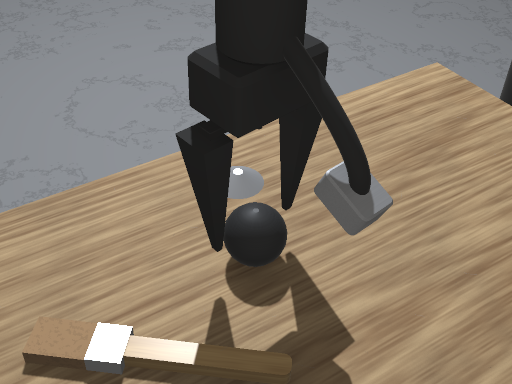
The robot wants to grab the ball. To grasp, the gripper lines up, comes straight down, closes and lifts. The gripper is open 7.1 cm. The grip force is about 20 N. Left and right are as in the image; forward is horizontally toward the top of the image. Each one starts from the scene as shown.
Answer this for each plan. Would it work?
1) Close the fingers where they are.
Yes.
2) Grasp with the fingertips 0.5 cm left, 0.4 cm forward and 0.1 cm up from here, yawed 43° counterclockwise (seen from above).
Yes.
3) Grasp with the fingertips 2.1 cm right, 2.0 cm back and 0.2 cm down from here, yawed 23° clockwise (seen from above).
No.
